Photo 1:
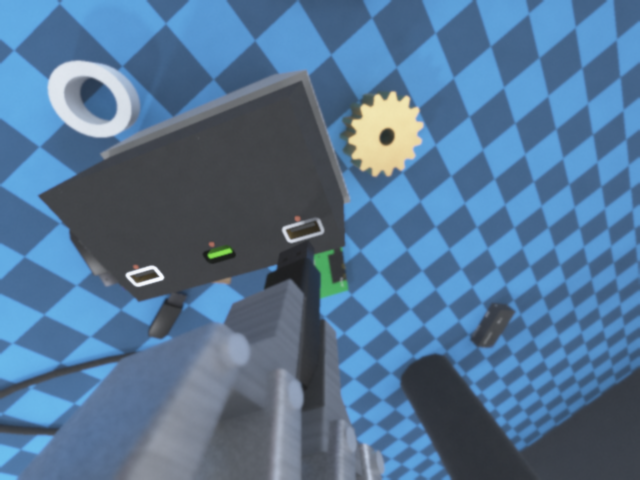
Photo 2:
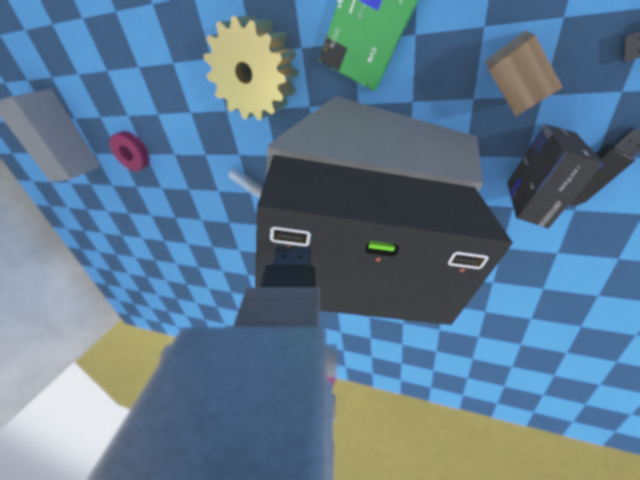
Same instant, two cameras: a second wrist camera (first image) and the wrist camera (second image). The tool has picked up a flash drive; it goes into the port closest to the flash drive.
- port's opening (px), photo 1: (303, 230)
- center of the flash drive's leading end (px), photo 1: (297, 250)
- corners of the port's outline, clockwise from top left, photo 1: (284, 229), (316, 219), (321, 231), (290, 240)
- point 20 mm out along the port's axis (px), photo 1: (297, 263)
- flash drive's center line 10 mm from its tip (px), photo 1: (294, 269)
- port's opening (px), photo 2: (290, 236)
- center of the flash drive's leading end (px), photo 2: (293, 251)
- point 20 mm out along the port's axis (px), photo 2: (284, 275)
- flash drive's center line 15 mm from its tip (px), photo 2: (289, 281)
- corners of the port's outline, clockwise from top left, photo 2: (273, 229), (307, 233), (306, 244), (272, 239)
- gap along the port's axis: 9.7 mm
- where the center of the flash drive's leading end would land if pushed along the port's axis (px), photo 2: (296, 233)
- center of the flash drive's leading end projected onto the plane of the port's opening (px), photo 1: (299, 235)
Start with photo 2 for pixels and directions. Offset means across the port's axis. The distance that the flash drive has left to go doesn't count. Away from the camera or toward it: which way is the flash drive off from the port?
toward
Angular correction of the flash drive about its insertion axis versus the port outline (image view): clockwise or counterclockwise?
clockwise
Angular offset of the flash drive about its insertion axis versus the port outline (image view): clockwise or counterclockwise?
counterclockwise
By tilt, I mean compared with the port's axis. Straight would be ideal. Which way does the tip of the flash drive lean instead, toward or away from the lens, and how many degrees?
Away from the lens, 4°
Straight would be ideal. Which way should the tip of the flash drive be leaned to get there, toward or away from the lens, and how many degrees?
Toward the lens, 4°
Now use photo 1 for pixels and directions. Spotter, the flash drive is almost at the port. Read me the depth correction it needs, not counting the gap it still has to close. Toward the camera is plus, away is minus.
+2.6 mm
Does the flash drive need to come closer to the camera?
Yes.
